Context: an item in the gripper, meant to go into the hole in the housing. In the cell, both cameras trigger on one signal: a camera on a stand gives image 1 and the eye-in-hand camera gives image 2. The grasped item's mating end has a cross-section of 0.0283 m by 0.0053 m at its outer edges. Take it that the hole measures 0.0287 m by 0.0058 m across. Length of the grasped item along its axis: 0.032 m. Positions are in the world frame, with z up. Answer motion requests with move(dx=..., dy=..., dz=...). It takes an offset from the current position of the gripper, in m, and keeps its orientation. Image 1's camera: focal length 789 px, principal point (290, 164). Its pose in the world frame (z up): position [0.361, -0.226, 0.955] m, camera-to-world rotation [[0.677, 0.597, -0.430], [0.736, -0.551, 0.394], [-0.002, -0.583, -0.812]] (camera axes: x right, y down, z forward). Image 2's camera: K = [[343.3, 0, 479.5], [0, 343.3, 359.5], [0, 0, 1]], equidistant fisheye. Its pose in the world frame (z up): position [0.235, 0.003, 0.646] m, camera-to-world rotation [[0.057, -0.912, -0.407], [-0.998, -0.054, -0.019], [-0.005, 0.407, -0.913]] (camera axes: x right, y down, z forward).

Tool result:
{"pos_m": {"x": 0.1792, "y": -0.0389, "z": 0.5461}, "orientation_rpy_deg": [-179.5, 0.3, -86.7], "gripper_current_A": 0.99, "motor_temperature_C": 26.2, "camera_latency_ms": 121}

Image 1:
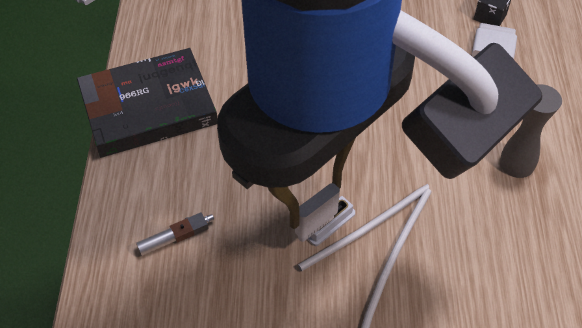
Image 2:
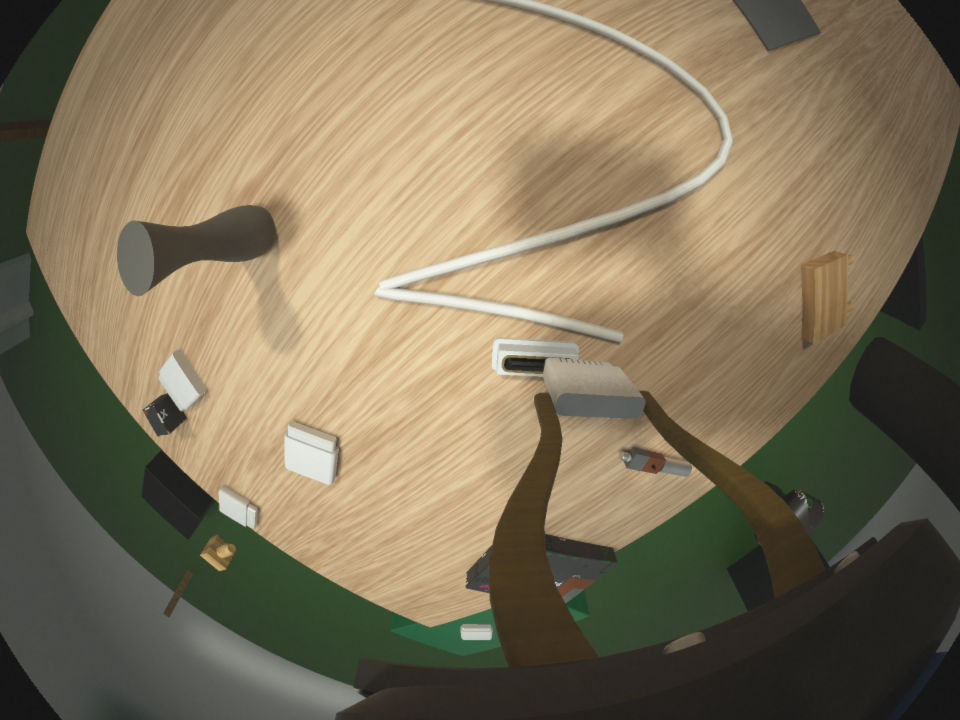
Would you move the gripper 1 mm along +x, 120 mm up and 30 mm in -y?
move(dx=0.0010, dy=-0.0300, dz=0.1200)
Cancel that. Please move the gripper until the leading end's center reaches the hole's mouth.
move(dx=-0.0032, dy=0.0153, dz=-0.0055)
